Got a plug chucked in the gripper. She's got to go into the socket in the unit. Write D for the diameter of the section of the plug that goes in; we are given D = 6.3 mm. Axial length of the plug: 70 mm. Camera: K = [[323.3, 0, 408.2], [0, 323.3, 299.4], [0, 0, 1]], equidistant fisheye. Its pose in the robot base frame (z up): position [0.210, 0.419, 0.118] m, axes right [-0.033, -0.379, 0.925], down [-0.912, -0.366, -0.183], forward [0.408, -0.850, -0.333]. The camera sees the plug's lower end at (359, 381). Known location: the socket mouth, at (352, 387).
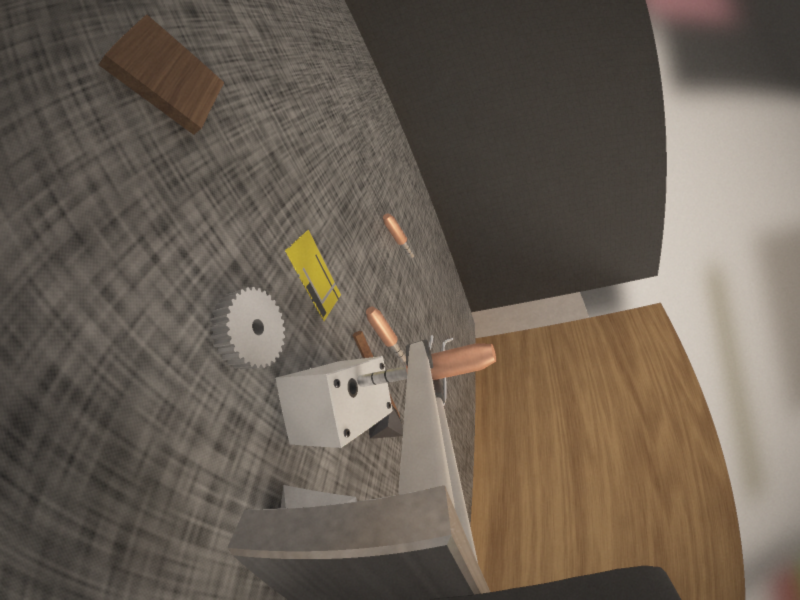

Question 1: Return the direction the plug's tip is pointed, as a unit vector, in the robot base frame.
[-0.07, -0.06, -1.00]
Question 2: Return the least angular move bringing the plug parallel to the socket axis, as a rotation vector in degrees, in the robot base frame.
[4, -4, 0]
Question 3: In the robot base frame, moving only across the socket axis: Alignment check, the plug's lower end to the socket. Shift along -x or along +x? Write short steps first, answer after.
Move down in the image ≈ 3.0 mm, along [-0.98, -0.18, 0.00]
Move farther from the camera ≈ -6.8 mm, along [0.18, -0.98, 0.00]
x: 3.0 × -0.98 + -6.8 × 0.18 = -4.2 mm
Final answer: -x
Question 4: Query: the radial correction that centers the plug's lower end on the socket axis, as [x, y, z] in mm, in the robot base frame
[-4.2, 6.1, 0.0]
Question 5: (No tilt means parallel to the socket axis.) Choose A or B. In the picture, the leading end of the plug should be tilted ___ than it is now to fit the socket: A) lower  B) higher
B
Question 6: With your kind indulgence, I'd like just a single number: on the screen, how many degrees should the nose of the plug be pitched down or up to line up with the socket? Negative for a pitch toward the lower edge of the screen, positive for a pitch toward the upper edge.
+5°
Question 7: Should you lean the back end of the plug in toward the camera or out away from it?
away
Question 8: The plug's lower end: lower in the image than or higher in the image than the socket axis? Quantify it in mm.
3.0 mm higher
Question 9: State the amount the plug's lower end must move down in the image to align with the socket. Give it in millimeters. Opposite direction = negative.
3.0
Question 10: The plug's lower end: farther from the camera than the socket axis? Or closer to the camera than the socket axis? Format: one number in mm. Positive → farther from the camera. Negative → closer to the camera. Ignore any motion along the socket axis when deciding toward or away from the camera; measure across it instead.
6.8
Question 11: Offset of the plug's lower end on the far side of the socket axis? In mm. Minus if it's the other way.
6.8
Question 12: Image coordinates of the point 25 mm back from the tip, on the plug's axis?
(402, 373)
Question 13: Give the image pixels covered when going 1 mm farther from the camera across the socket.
1.0
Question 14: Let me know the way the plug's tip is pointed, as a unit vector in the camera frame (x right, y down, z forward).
[-0.89, 0.27, 0.36]
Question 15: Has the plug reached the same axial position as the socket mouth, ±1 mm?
yes
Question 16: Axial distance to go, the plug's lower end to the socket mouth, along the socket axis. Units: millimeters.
0.4 mm
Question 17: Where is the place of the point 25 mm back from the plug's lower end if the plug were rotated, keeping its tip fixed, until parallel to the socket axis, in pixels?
(404, 377)
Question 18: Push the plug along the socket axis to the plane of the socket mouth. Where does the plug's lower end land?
(359, 381)
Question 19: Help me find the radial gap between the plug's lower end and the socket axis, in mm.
7.4
